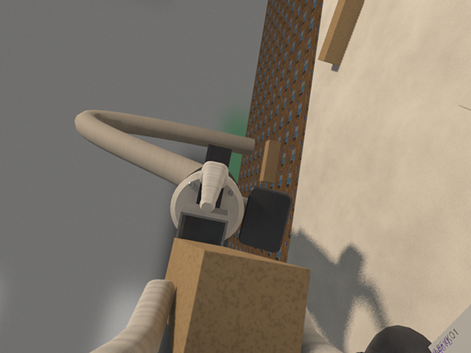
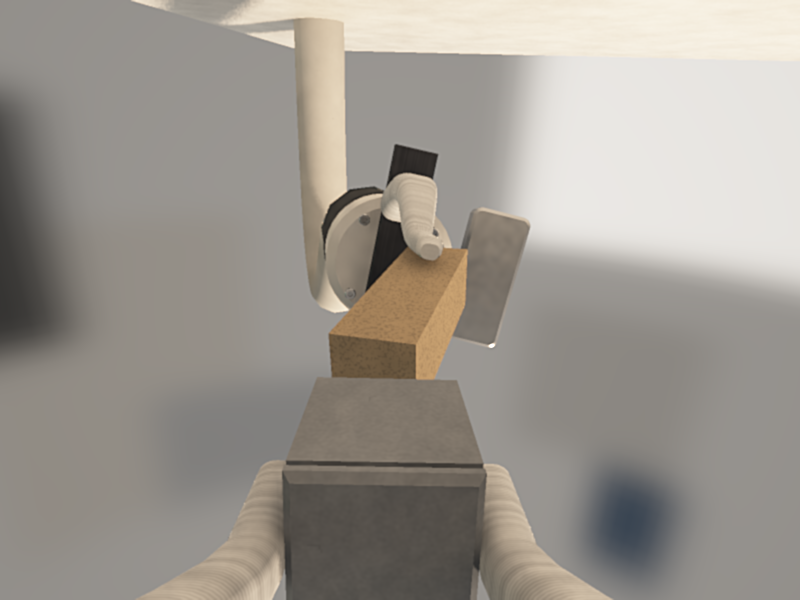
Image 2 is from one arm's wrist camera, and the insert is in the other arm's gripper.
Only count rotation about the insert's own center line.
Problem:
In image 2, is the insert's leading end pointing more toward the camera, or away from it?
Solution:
toward

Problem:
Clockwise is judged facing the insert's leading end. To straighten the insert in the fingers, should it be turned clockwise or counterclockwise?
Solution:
clockwise
